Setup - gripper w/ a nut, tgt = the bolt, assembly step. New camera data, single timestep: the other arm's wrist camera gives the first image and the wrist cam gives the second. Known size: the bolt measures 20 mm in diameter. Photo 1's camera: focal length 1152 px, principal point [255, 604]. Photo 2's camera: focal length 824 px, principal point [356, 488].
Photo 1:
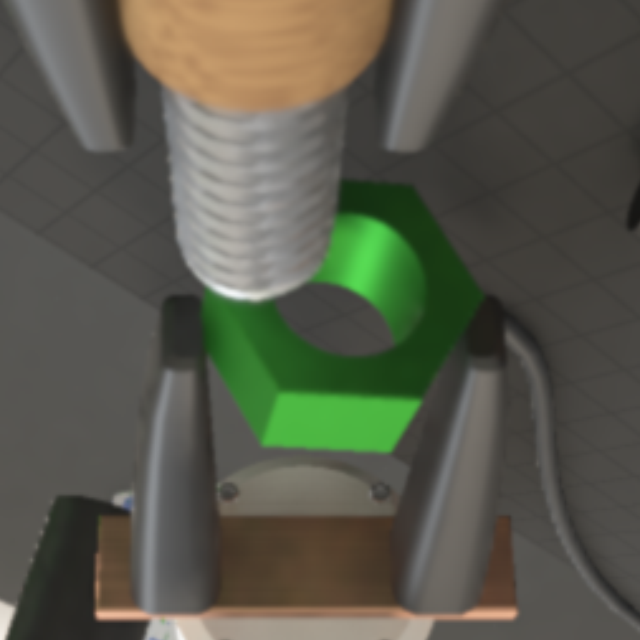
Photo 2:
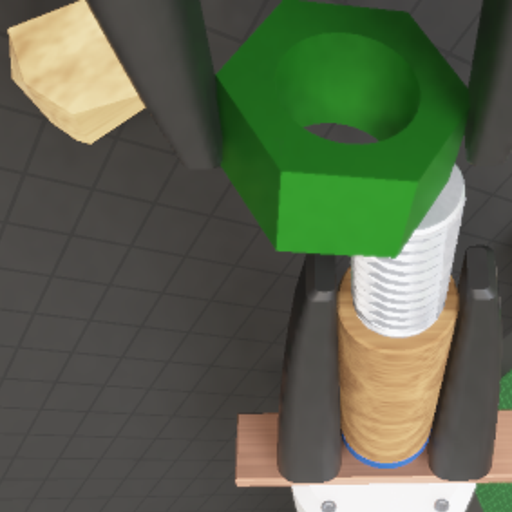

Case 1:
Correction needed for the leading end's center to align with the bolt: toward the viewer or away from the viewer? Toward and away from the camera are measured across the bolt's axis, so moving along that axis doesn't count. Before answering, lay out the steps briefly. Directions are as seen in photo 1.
Photo 1: leading end at [348, 283], bolt at [255, 234]
Photo 2: leading end at [335, 173], bolt at [408, 185]
Let g be the gap along the axis, d the offset away from photo 1's camera, and s the offset to the right in photo 1
s ≈ 12.4 mm
In photo 1 it looks 6.2 mm out along the axis: 0.59 g - 0.81 d + 0.06 s = 6.2
In photo 2 it looks 0.9 mm out along the axis: 0.63 g + 0.77 d - 0.14 s = 0.9
Solving: g = 6.6 mm, d = -2.0 mm
Answer: Away
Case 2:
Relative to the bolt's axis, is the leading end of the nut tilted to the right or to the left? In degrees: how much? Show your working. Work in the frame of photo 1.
Leading end at [348, 283]
10 mm back along its center line: [334, 321]
If it were straight, that would be at [343, 325]
The difference has a component of 9.3 px to the left
At about 7.19 px/mm, that's 9.3 / 7.19 = 1.3 mm
Its back end leans asin(1.3 / 10) = 7° that way, so its leading end points to the right
Answer: Right, 7 degrees
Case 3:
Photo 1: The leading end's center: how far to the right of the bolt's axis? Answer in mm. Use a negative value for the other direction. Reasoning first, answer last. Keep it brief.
Leading end at [348, 283], bolt at [255, 234]
Gap along the axis ≈ 6.7 mm
Pushed straight on, it lands at [352, 253]
Its miss has a component of 98.4 px to the right
Scale that way ≈ 7.94 px/mm
Offset = 98.4 / 7.94 = 12.4 mm
Answer: 12.4
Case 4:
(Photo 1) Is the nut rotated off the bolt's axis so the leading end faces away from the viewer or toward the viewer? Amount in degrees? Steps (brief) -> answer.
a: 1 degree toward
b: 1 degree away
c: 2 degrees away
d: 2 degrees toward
Leading end at [348, 283]
10 mm back along its center line: [334, 321]
If it were straight, that would be at [343, 325]
The difference has a component of 2.7 px away from the viewer
At about 6.29 px/mm, that's 2.7 / 6.29 = 0.4 mm
Its back end leans asin(0.4 / 10) = 2° that way, so its leading end points toward the viewer
Answer: d
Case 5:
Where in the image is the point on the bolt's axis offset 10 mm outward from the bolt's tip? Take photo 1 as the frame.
[255, 280]
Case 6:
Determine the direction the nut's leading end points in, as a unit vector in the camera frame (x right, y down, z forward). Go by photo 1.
[0.13, -0.26, -0.96]
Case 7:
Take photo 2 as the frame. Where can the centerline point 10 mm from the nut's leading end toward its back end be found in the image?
[342, 125]
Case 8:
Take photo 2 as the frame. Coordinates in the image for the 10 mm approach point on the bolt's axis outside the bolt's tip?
[412, 143]
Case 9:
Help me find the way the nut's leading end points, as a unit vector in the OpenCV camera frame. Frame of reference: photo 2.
[-0.13, 0.36, 0.92]
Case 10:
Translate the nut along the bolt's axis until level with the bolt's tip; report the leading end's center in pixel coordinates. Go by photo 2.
[336, 200]
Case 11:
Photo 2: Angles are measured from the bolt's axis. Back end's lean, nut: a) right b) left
a
